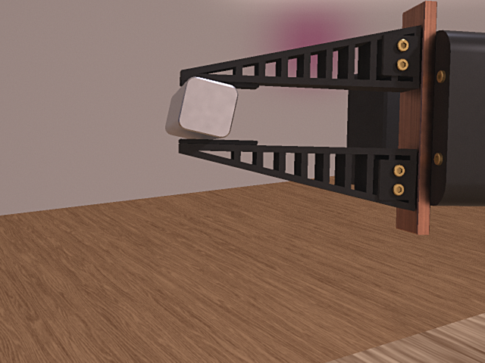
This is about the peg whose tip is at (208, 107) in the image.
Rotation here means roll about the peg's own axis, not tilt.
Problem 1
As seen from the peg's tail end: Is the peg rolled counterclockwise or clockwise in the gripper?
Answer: counterclockwise

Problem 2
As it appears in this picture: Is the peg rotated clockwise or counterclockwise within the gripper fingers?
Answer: clockwise
